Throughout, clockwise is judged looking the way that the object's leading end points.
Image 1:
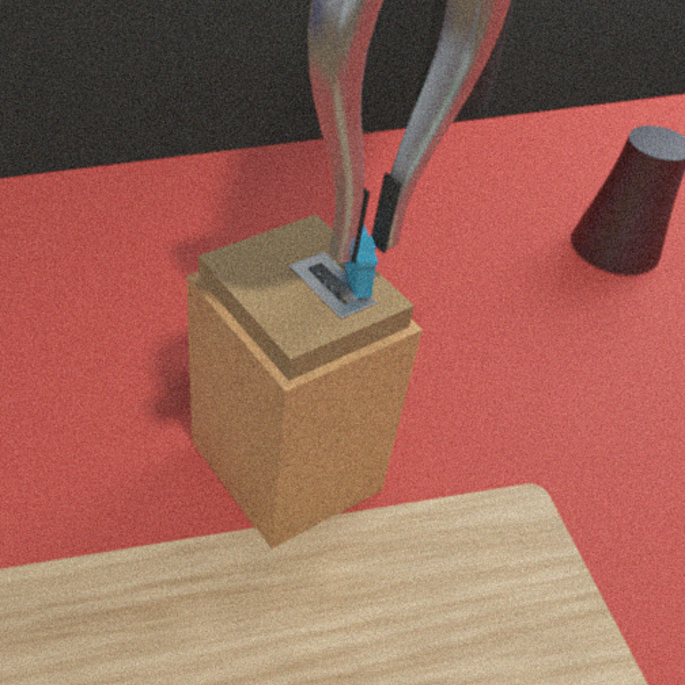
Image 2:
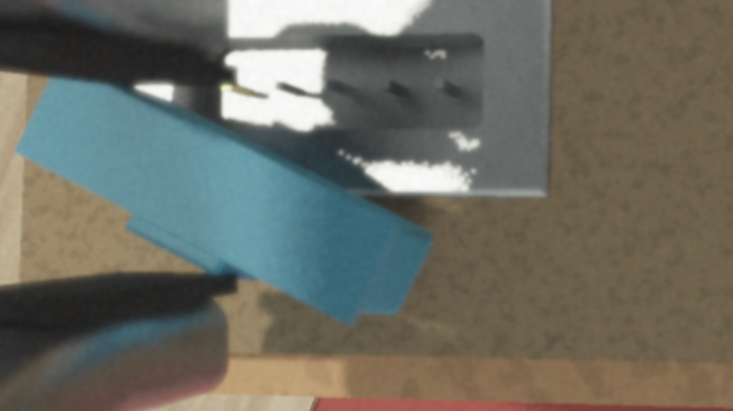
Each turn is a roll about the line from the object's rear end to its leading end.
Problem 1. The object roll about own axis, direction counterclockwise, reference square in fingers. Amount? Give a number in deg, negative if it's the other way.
-26
